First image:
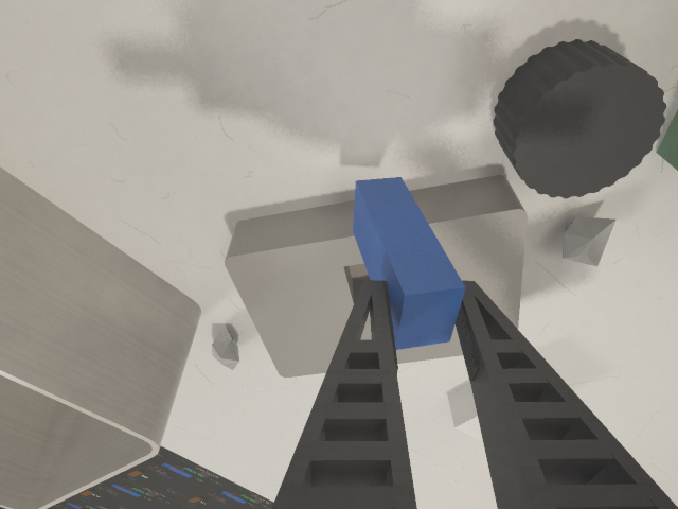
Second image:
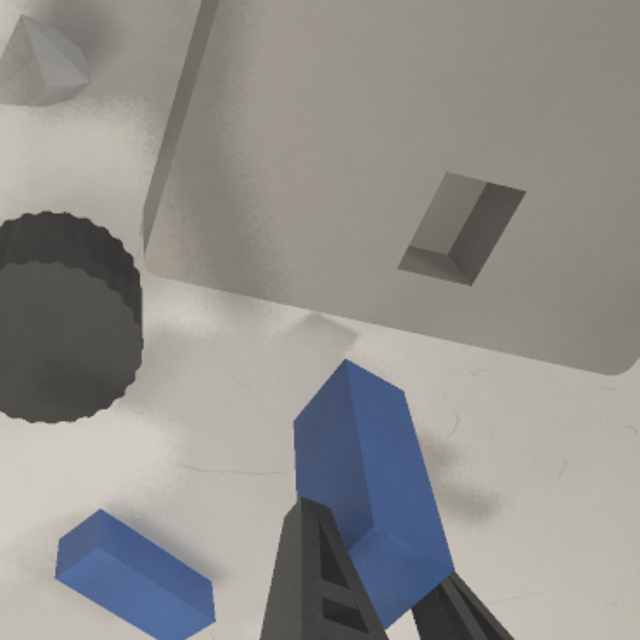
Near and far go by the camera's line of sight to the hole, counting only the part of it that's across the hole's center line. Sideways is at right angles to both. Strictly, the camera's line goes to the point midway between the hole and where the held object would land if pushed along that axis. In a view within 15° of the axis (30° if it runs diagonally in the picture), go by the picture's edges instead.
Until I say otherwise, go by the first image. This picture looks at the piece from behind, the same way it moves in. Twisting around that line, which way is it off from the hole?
Clockwise.
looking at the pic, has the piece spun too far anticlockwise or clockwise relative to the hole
clockwise
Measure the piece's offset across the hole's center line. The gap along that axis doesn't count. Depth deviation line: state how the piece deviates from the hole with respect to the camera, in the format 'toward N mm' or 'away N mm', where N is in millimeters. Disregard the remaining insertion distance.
toward 43.4 mm
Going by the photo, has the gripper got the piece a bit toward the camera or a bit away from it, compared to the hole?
A bit toward the camera, 43.4 mm.
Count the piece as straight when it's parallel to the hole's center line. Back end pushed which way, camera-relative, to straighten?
Toward the camera.
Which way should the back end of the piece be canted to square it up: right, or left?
It should be canted left.
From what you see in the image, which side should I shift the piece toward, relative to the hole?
The left
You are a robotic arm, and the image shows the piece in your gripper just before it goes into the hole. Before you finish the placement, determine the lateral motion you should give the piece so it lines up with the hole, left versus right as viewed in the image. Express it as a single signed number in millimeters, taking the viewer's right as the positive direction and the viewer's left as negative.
-5.2 mm
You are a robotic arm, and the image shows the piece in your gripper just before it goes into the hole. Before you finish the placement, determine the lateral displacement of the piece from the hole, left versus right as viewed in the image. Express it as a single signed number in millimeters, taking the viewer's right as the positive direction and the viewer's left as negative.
+5.2 mm
